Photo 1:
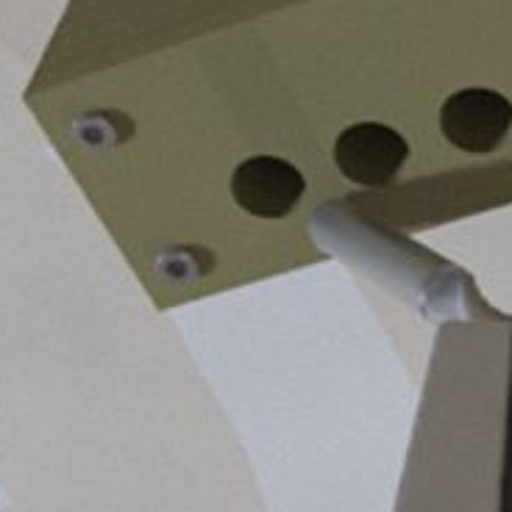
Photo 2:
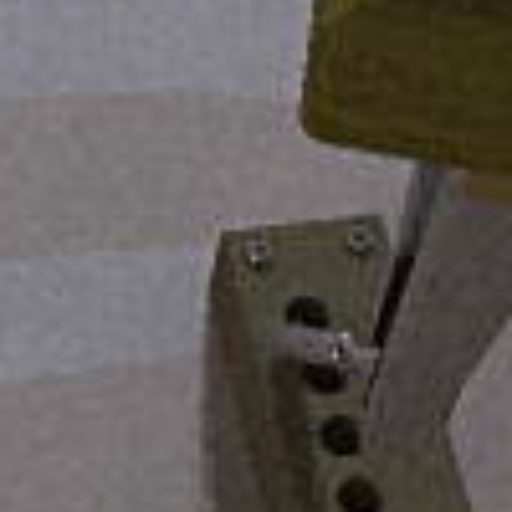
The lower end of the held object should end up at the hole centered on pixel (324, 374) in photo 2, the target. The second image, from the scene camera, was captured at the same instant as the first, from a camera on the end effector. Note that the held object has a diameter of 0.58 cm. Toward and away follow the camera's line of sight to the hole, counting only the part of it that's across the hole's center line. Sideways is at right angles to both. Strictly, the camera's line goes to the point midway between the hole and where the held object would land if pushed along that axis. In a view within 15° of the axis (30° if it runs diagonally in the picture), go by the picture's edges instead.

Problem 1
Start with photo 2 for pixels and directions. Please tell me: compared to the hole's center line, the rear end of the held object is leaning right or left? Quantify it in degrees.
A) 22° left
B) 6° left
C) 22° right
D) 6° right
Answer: C

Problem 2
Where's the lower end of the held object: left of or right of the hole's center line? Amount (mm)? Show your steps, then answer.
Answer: Leading end at (284, 340), hole at (324, 374)
Gap along the axis ≈ 1.5 mm
Pushed straight in, it lands at (282, 344)
Its miss has a component of 48.9 px left
Scale that way ≈ 6.01 px/mm
Offset = 48.9 / 6.01 = 8.1 mm
So: left, 8.1 mm

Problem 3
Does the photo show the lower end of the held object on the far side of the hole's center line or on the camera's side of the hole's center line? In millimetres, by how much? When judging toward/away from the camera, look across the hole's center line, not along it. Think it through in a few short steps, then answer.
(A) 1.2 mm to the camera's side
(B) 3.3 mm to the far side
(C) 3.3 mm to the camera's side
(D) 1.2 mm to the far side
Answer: Photo 2: leading end at (284, 340), hole at (324, 374)
Photo 1: leading end at (333, 224), hole at (371, 154)
Let g be the gap along the axis, d the offset away from photo 2's camera, and s the offset to the right in photo 2
s ≈ -8.1 mm
In photo 2 it looks 3.5 mm out along the axis: 0.49 g + 0.87 d + 0.01 s = 3.5
In photo 1 it looks -2.5 mm across the axis (right is positive): -1.0 d - 0.1 s = -2.5
Solving: g = 1.4 mm, d = 3.3 mm
So: B

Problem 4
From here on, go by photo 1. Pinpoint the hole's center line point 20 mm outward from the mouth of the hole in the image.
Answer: (349, 270)

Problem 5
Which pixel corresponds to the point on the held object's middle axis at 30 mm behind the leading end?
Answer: (450, 297)

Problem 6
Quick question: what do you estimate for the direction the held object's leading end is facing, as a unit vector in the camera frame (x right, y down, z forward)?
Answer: [-0.45, -0.26, 0.85]

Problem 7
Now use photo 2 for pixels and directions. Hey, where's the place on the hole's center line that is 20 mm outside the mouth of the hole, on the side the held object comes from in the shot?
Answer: (341, 318)

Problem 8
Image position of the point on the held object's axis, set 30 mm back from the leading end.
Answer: (351, 353)

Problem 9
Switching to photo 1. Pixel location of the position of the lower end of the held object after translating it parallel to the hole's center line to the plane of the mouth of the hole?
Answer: (334, 216)
